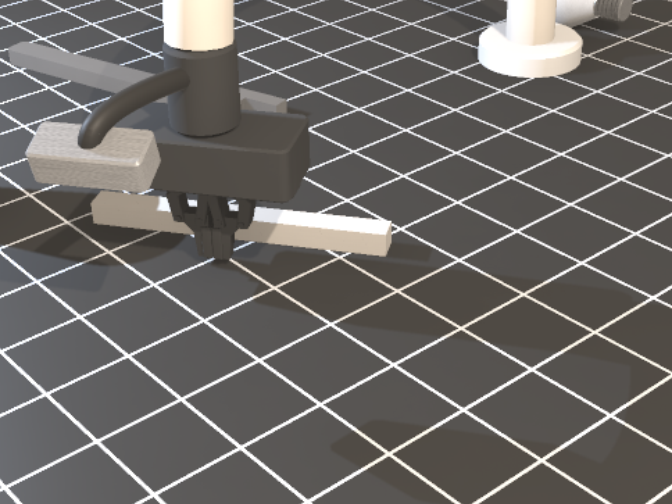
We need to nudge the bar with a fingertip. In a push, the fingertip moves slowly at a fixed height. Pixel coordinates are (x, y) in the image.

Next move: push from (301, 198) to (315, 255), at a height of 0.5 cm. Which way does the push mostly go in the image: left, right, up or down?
down

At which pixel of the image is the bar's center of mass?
(238, 222)

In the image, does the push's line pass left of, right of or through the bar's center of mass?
Right of it

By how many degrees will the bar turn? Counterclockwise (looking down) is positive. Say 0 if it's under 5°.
-20
